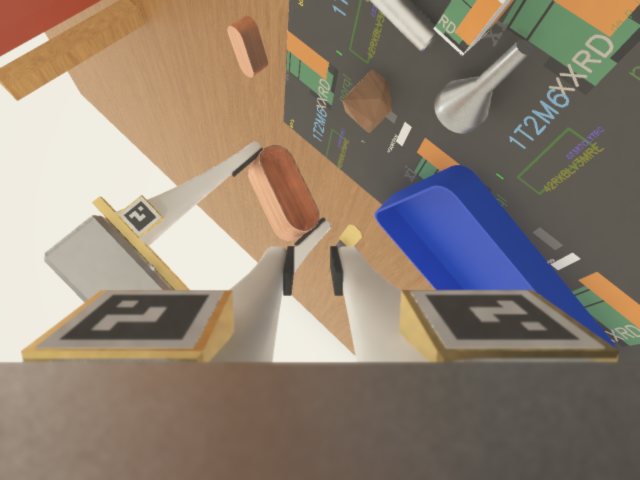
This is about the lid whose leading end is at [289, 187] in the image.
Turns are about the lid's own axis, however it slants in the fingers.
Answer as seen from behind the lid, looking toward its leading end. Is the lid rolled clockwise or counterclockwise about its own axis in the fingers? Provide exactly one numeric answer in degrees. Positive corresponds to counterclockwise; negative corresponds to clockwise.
18.4
